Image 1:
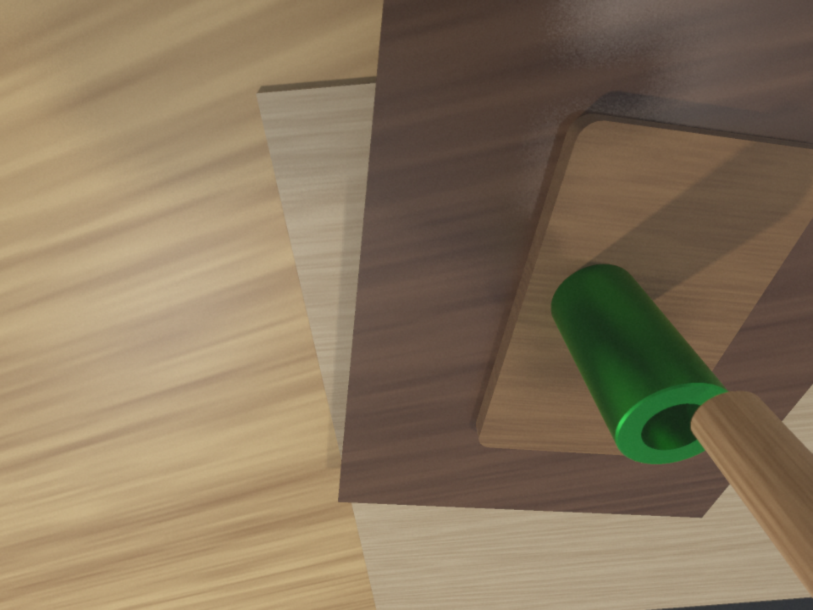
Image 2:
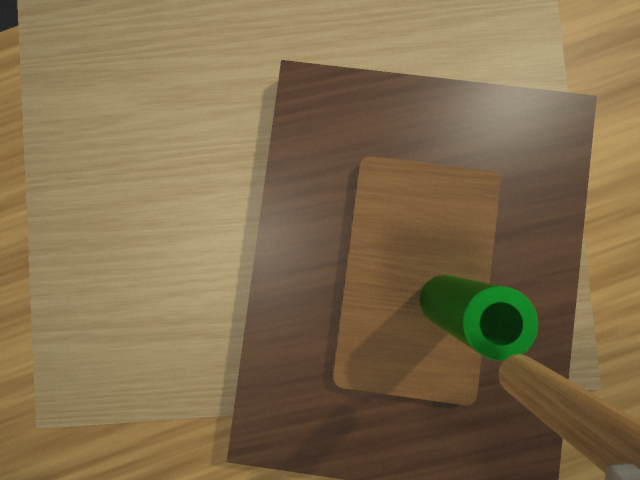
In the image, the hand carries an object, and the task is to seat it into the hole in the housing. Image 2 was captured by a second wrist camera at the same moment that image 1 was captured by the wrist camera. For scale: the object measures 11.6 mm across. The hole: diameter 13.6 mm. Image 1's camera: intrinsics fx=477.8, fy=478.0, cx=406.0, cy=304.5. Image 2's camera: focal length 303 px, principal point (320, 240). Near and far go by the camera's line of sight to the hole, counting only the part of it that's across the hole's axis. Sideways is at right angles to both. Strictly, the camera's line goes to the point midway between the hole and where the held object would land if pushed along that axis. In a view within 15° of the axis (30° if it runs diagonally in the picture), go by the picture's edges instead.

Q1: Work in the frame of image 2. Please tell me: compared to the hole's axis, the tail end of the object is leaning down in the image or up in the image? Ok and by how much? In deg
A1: 1.7° down
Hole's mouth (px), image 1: (675, 427)
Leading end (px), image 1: (723, 413)
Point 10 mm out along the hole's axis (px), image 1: (703, 470)
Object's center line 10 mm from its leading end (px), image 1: (763, 461)
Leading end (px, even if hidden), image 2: (517, 374)
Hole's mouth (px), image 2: (501, 323)
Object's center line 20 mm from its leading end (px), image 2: (574, 413)
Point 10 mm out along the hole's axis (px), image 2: (521, 332)
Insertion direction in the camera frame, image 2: [0.02, 0.04, 1.00]
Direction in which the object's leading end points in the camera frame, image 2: [0.03, 0.01, 1.00]
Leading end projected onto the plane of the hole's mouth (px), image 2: (501, 363)
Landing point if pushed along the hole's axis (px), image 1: (698, 381)
